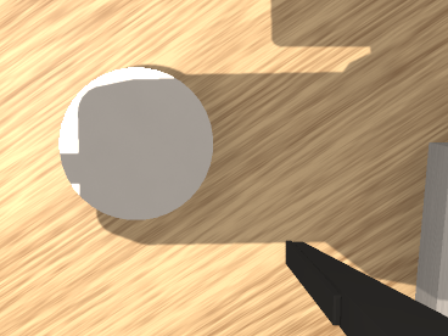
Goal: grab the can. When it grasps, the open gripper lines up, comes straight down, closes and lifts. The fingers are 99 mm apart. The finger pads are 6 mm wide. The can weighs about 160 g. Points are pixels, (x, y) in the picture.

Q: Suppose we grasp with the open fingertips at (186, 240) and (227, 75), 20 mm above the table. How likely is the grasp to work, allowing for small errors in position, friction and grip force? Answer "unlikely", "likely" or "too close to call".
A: unlikely
